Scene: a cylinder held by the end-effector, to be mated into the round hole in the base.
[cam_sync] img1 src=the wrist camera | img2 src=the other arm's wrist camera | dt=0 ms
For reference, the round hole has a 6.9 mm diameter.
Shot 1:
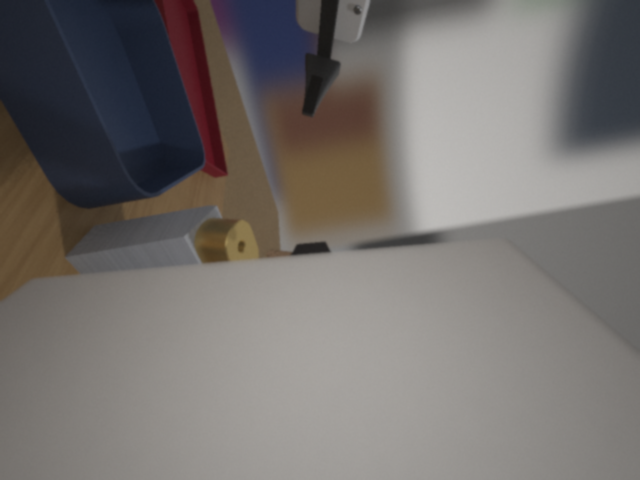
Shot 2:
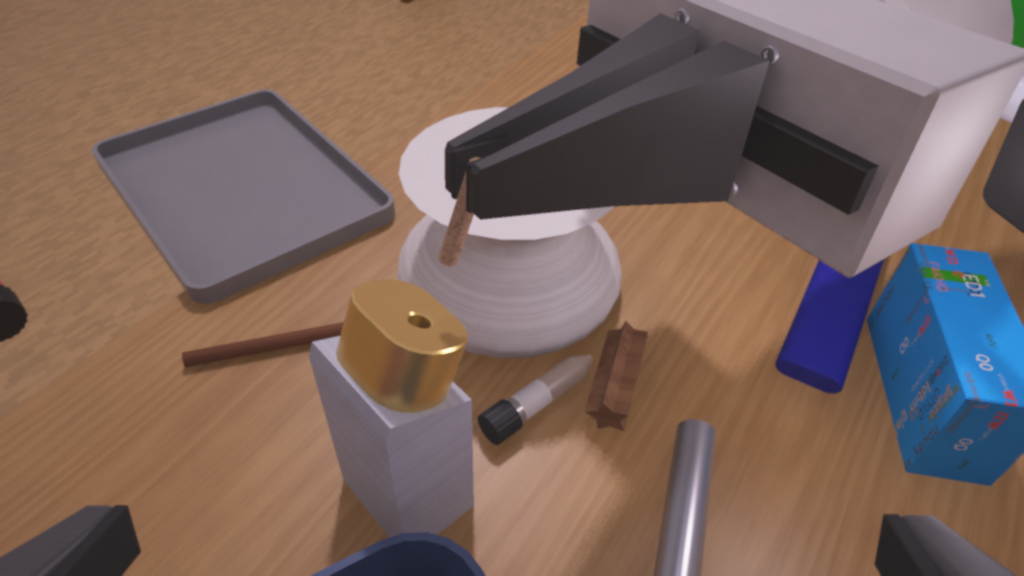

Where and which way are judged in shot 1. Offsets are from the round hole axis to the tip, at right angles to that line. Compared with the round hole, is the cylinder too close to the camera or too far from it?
Too close

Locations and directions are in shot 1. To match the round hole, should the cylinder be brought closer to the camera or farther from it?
Farther

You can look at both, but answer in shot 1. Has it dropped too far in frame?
Yes

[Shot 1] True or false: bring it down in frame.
False
